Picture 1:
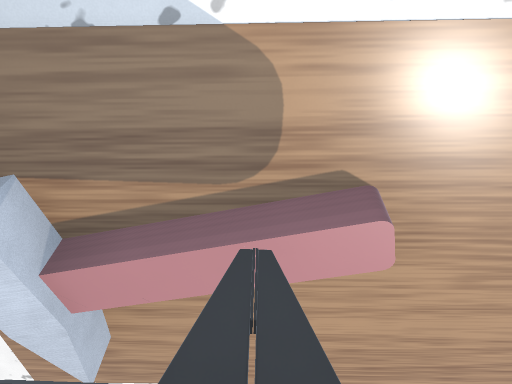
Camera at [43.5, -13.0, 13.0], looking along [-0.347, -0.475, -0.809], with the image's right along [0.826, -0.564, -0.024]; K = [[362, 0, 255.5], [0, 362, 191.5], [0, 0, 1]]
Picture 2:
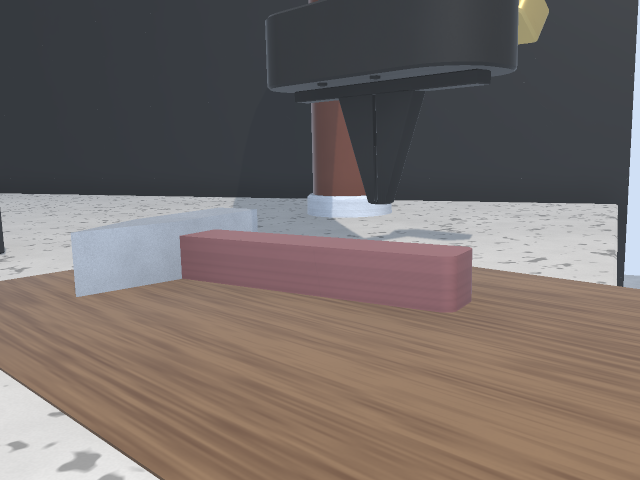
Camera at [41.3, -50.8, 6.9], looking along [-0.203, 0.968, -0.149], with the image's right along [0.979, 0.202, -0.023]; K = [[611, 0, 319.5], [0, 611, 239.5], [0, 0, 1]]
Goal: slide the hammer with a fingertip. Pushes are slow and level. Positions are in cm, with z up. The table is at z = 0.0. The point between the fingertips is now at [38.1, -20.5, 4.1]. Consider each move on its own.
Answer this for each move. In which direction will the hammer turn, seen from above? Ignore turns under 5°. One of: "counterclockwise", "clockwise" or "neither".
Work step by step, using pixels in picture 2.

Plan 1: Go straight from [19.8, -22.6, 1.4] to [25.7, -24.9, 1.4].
Center of mass: [192, 244]
Path: [35, 259] to [112, 269]
Looking along the push, its line passes 6.5 cm right of the center of mass.
Pushing on the right turns it counterclockwise.
Answer: counterclockwise

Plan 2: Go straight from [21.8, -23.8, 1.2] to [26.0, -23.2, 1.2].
Center of mass: [192, 244]
Path: [53, 266] to [135, 265]
Looking along the push, its line passes 4.6 cm right of the center of mass.
Pushing on the right turns it counterclockwise.
Answer: counterclockwise

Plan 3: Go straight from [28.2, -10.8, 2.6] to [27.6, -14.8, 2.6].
Center of mass: [192, 244]
Path: [252, 212] to [223, 219]
The line of the push goes through the center of mass.
That leaves almost no lever to turn it.
Answer: neither
